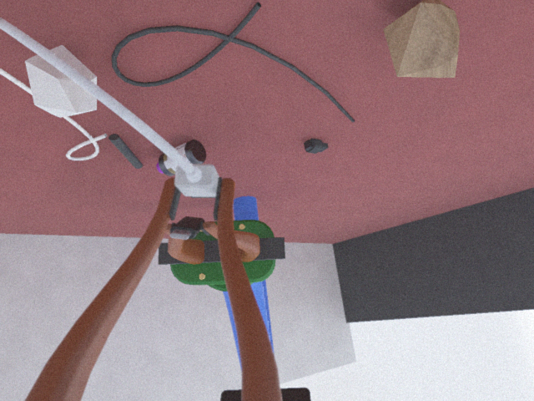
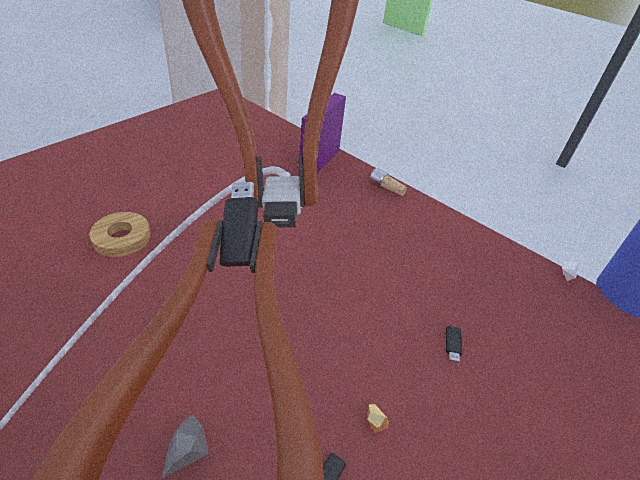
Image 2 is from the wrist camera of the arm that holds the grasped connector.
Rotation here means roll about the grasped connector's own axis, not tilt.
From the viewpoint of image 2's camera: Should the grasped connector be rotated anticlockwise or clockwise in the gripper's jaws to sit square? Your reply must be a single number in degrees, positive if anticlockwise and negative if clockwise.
-9
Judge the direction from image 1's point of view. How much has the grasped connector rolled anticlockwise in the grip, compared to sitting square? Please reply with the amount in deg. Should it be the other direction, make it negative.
-9
